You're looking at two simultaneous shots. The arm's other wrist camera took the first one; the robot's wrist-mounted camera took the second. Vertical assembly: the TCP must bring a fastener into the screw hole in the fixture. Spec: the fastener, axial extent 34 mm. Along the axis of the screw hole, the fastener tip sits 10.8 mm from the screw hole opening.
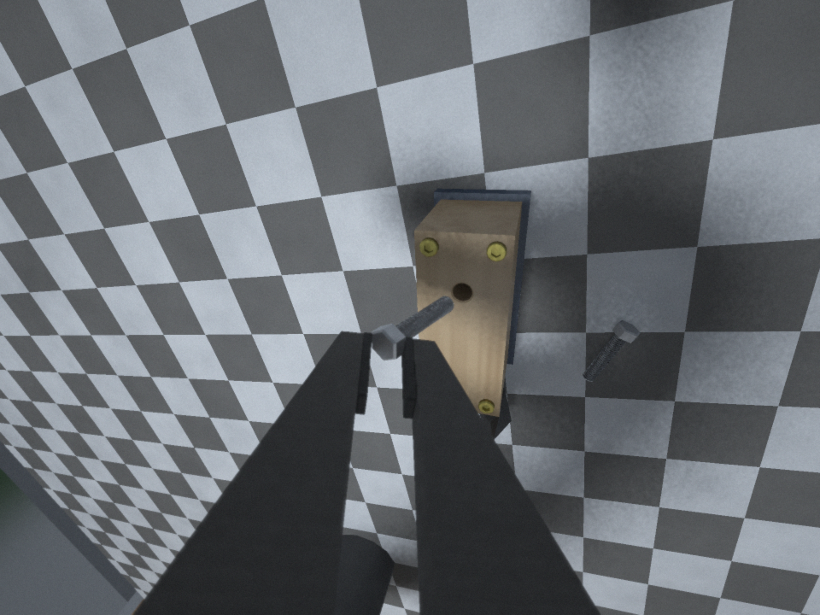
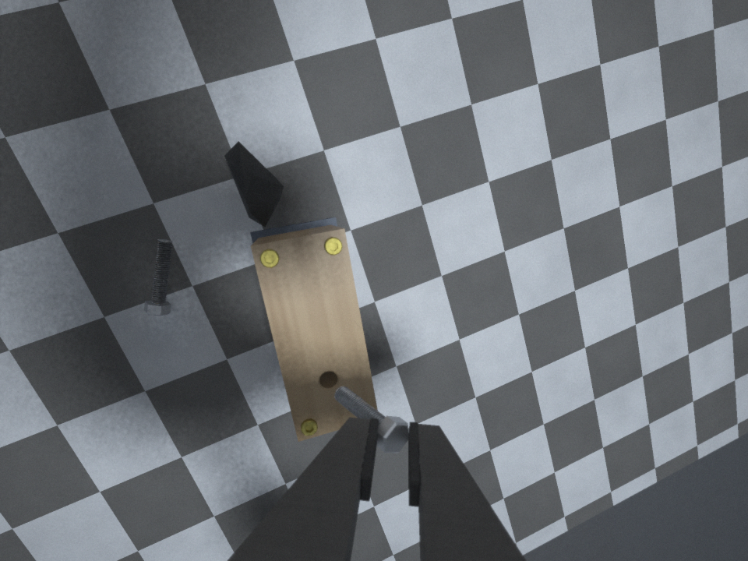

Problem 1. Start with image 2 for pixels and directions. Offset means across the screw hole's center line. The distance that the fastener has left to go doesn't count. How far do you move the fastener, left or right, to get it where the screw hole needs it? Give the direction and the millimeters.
3 mm left
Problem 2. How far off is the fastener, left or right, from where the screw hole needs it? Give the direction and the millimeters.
3 mm right
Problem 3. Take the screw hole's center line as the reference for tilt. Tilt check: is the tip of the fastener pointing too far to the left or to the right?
left
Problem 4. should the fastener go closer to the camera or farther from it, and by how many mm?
closer to the camera, 1 mm
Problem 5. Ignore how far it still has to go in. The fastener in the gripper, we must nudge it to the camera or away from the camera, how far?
To the camera, 1 mm.
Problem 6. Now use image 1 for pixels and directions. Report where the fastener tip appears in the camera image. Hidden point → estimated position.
[447, 303]
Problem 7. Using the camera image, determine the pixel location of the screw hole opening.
[462, 292]
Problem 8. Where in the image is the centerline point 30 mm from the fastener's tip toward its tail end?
[390, 340]
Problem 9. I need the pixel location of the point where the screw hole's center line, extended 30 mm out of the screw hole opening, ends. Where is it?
[444, 337]
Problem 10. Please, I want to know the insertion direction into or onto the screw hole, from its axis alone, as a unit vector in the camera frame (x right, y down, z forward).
[0.29, -0.49, 0.82]
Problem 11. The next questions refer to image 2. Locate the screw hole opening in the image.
[328, 380]
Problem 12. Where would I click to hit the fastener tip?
[341, 393]
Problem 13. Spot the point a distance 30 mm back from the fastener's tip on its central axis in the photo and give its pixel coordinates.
[390, 432]
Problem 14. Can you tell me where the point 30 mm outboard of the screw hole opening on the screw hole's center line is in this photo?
[339, 422]
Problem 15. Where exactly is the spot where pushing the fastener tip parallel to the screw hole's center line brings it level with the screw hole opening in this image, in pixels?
[337, 380]
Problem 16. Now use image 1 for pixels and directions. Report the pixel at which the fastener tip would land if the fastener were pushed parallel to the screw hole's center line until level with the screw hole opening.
[453, 289]
